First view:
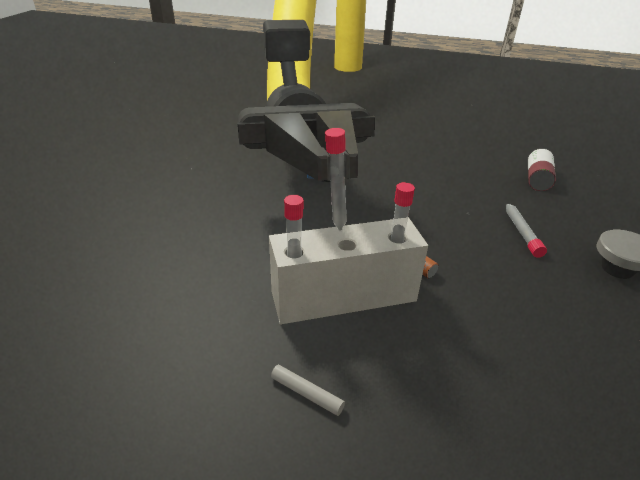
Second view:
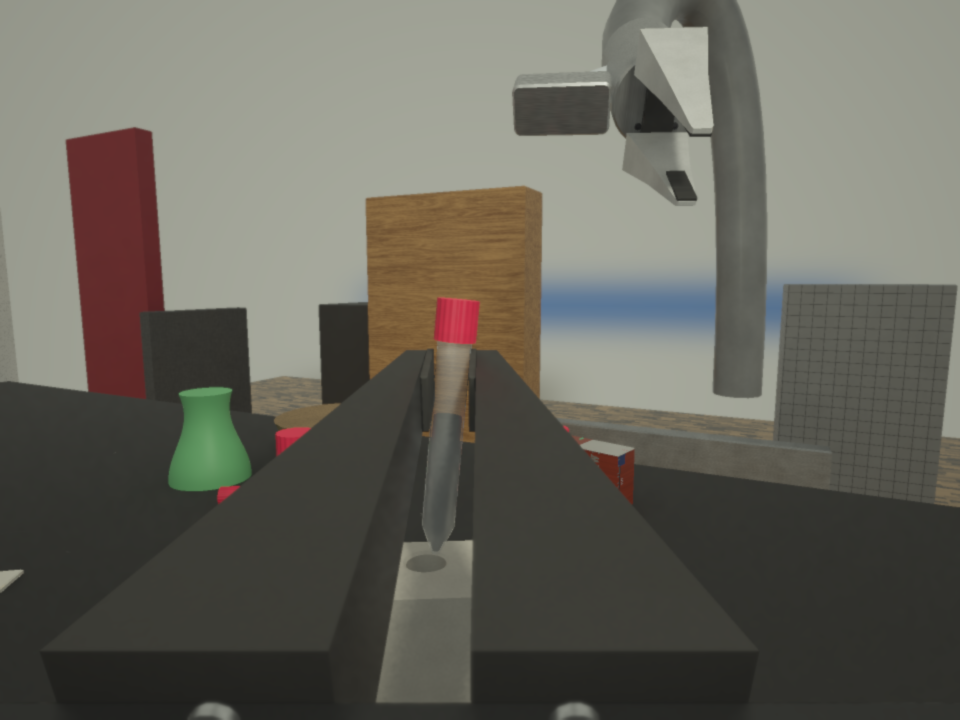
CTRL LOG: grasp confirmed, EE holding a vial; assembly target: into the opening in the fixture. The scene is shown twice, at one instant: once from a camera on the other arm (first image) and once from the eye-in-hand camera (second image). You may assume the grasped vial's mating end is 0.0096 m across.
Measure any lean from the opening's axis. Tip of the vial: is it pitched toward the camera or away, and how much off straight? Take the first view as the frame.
Away, 2°

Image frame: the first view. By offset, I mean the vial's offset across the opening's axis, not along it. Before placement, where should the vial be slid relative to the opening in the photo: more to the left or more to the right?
It should be slid more to the right.

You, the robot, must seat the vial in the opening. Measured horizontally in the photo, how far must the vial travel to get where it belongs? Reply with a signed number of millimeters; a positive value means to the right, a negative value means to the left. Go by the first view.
+5.5 mm

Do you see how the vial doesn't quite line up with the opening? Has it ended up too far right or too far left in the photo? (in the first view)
It's ended up too far left.

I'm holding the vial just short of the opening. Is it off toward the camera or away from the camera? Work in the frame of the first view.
It's off away from the camera.

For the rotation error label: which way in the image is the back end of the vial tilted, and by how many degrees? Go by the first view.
Left, 5°

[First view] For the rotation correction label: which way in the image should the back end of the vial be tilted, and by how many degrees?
Right, 5°
